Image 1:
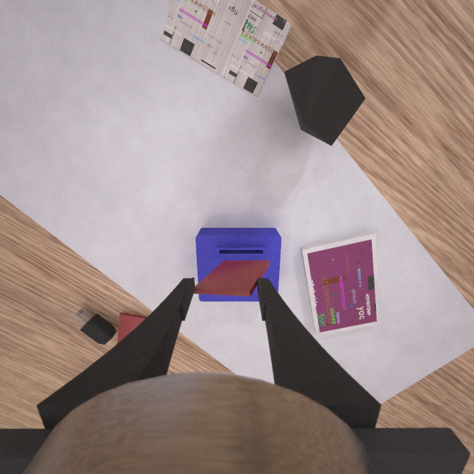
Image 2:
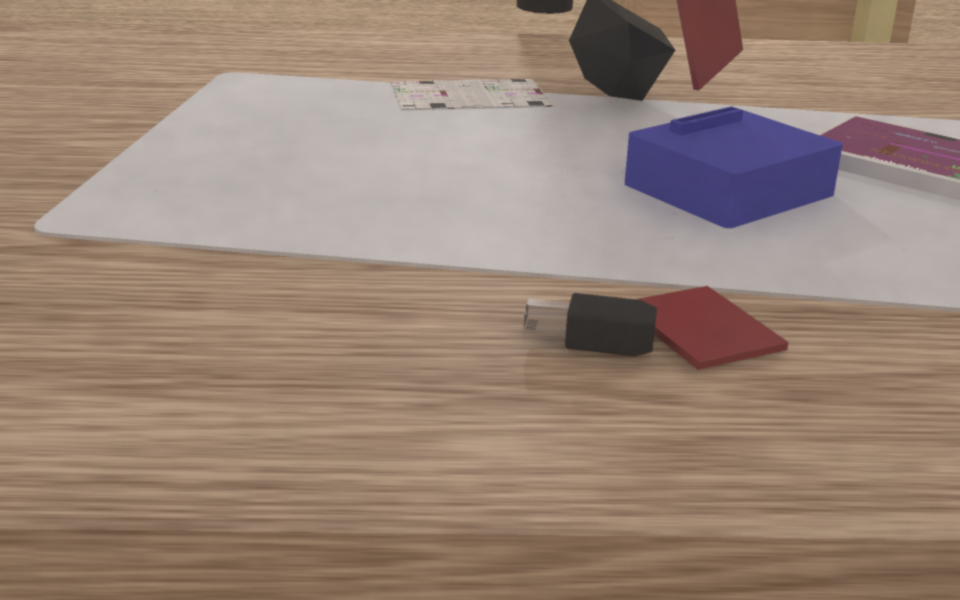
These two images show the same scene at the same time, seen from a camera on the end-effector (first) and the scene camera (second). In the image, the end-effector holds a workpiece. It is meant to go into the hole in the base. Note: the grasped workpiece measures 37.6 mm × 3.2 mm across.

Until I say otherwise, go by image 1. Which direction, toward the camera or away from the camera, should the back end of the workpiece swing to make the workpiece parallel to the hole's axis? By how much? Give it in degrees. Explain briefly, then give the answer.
Leading end at (246, 262)
30 mm back along its center line: (231, 278)
If it were straight, that would be at (248, 281)
The difference has a component of 2.4 px toward the camera
At about 1.36 px/mm, that's 2.4 / 1.36 = 1.8 mm
Its back end leans asin(1.8 / 30) = 3° that way, so its leading end points away from the camera
Final answer: 3° away

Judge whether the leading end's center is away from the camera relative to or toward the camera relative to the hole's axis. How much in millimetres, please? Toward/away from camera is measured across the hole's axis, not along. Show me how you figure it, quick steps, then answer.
Image 1: leading end at (246, 262), hole at (241, 251)
Image 2: leading end at (718, 69), hole at (707, 114)
Let g be the gap along the axis, d the offset away from image 1's camera, and s the offset to the right in image 1
s ≈ 3.5 mm
In image 1 it looks 8.4 mm out along the axis: 0.37 g + 0.93 d - 0.02 s = 8.4
In image 2 it looks 20.8 mm out along the axis: 0.96 g - 0.17 d + 0.23 s = 20.8
Solving: g = 21.0 mm, d = 0.8 mm
Final answer: 0.8 mm away

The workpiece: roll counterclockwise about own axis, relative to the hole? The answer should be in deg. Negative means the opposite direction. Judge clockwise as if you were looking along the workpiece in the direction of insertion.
+9

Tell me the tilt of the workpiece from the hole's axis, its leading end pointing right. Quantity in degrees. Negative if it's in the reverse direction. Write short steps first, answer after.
Leading end at (246, 262)
30 mm back along its center line: (231, 278)
If it were straight, that would be at (248, 281)
The difference has a component of 15.9 px left
At about 1.53 px/mm, that's 15.9 / 1.53 = 10.4 mm
Its back end leans asin(10.4 / 30) = 20° that way, so its leading end points right
Final answer: +20

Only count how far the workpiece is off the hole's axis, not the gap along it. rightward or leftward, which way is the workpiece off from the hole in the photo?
rightward

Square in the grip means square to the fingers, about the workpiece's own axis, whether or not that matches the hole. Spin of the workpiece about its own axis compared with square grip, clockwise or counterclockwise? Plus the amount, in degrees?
9° counterclockwise
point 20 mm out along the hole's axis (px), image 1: (241, 261)
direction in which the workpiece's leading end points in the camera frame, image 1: [0.35, -0.26, 0.90]
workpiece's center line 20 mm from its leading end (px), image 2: (712, 31)
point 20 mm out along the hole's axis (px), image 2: (712, 72)
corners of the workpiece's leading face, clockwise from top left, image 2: (693, 90), (737, 49), (743, 50), (699, 91)
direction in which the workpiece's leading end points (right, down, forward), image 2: [0.27, 0.76, 0.59]
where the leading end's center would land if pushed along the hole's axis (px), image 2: (713, 113)
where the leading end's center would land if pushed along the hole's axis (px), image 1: (245, 252)
